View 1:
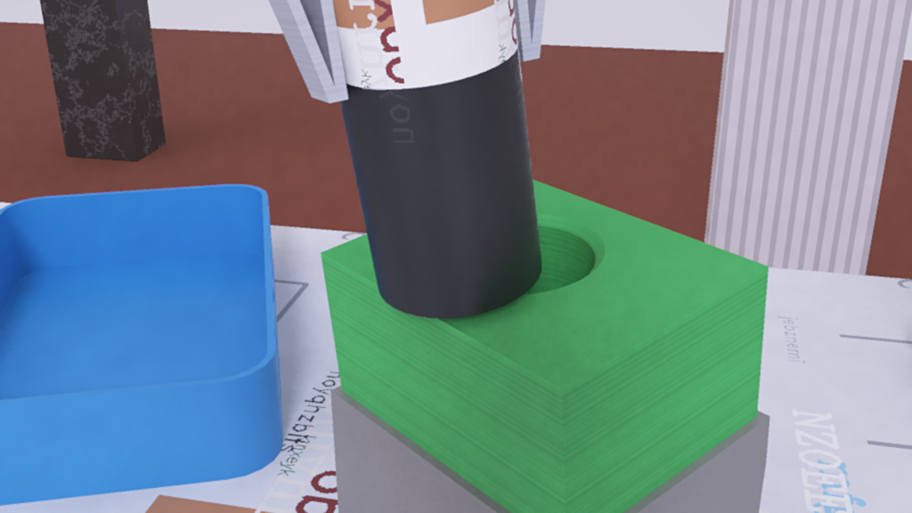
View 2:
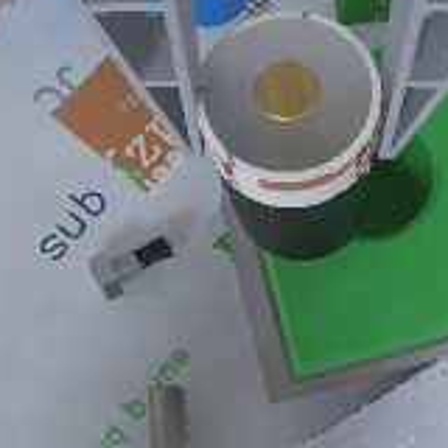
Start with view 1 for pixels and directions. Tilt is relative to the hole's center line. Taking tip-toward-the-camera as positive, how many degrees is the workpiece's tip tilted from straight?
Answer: -1.6 degrees

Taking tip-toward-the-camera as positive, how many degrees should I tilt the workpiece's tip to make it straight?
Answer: 1.6 degrees

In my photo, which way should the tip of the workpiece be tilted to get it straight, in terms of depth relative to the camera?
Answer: Toward the camera

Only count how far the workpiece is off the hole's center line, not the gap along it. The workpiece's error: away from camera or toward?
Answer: Toward the camera.

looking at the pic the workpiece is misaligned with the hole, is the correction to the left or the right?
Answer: to the right

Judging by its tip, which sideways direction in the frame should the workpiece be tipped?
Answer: Left
